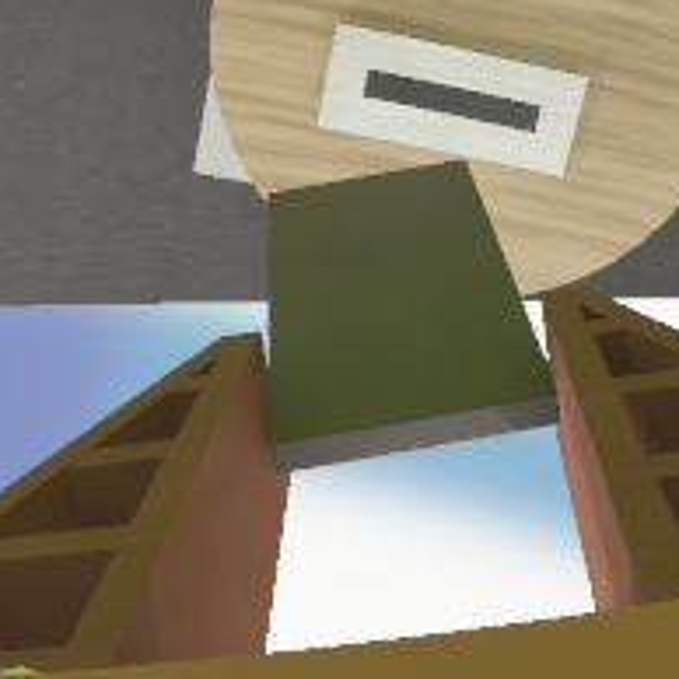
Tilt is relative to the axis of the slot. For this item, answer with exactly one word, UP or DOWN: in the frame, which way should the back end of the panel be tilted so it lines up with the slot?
UP

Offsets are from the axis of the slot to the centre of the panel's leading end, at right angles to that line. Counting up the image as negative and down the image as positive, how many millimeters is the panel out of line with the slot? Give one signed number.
+5.1 mm

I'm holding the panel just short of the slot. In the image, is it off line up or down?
down

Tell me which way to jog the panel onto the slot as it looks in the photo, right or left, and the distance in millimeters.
Right, 13.8 millimeters

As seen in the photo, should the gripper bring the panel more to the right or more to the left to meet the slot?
It should bring it more to the right.

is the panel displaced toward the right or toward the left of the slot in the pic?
toward the left

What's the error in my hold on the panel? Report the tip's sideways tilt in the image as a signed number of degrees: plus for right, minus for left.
-3.8°

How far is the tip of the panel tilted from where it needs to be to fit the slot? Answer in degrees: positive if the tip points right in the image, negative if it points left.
-3.8°

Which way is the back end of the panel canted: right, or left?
It's canted right.

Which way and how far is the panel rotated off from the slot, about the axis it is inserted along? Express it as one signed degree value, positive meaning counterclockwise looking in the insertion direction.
+21.2°
